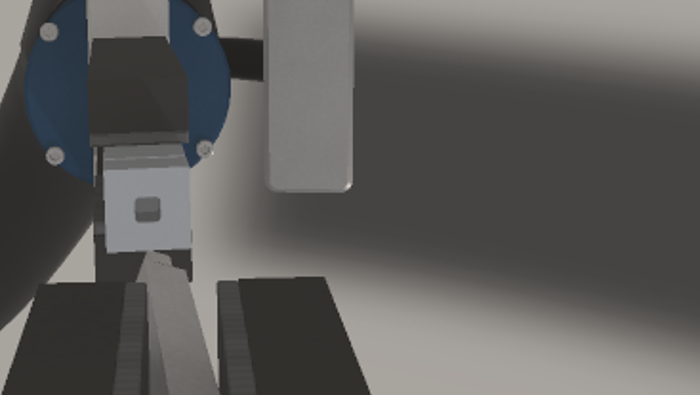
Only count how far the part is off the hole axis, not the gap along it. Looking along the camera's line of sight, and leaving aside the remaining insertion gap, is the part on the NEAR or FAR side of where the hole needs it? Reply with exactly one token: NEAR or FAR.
FAR

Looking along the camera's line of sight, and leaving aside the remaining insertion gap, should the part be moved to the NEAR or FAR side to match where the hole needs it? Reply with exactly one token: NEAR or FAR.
NEAR

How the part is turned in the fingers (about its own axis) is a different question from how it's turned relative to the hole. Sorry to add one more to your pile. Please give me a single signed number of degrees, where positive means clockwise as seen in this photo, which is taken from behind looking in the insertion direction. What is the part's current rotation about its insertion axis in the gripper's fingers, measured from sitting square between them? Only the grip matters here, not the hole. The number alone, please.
21

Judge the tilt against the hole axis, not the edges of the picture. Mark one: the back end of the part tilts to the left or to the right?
right

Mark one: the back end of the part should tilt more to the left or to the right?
left

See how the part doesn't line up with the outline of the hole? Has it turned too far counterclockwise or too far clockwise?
clockwise

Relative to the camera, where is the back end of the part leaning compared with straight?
Away from the camera
